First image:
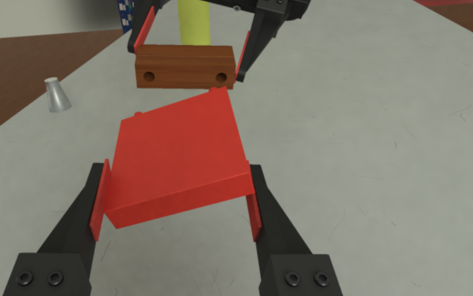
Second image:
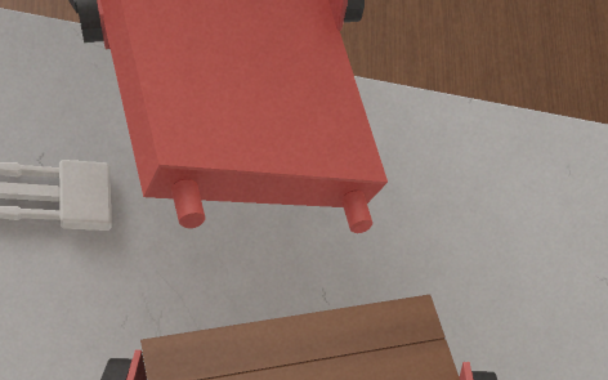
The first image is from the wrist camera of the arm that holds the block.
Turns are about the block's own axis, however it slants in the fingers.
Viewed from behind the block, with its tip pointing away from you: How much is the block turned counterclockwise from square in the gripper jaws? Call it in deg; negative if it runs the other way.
20
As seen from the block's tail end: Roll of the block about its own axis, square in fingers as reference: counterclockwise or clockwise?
Counterclockwise
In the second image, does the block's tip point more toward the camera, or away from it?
Toward
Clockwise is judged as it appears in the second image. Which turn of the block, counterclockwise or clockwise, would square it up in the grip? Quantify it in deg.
20° counterclockwise
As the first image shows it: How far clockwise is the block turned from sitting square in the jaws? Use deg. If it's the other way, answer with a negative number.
-20
